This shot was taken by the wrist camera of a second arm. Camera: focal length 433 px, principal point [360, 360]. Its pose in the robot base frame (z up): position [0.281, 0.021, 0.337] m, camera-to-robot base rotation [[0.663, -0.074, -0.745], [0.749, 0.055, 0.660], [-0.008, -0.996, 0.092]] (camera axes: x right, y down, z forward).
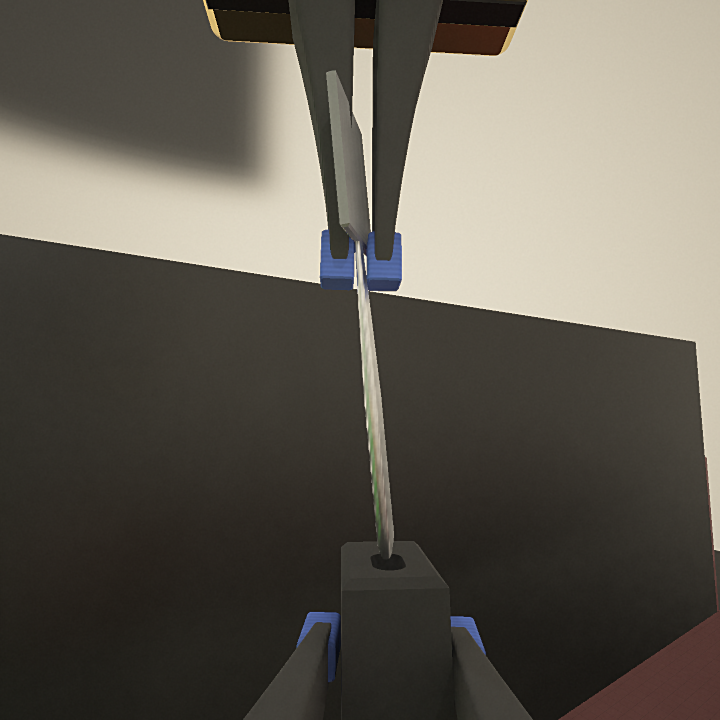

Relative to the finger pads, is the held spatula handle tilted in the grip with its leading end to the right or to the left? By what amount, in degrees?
6.6° right
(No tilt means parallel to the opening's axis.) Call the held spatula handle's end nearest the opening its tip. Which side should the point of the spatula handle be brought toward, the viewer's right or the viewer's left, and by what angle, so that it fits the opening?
The viewer's left, 4.4°
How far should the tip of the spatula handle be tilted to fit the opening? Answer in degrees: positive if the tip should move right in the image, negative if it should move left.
-4.4°
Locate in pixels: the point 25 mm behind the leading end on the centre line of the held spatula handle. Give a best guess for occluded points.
[378, 462]
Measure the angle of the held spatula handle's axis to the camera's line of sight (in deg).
68.1
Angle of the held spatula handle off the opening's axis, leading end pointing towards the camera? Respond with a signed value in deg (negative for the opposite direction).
-7.7
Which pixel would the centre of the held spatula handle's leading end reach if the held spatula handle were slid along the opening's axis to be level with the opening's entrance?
[387, 557]
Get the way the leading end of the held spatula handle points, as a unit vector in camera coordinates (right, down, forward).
[0.09, 0.99, -0.04]
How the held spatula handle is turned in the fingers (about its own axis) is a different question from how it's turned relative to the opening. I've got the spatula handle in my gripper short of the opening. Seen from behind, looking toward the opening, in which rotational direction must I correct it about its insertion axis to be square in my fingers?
Counter-clockwise
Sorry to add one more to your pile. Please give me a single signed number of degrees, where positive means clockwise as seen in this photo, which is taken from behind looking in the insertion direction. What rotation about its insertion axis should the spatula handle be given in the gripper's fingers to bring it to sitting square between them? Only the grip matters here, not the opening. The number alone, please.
-15.4
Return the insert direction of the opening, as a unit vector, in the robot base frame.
[0.06, -0.05, -1.00]
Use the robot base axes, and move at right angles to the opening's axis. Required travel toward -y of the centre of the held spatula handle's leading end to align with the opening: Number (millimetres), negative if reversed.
2.9
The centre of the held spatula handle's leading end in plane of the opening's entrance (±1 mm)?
Yes
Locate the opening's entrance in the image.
[387, 561]
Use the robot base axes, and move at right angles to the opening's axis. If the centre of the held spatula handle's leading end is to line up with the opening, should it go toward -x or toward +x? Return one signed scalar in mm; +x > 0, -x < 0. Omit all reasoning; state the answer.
3.0
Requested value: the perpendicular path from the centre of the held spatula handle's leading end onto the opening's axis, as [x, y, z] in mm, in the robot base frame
[3.0, -2.9, 0.3]
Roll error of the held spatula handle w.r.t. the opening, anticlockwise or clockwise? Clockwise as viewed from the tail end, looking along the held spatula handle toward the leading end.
Clockwise
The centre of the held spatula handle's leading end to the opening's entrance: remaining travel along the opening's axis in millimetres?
0.6 mm
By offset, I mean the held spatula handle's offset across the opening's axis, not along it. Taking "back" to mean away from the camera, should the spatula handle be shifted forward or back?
forward
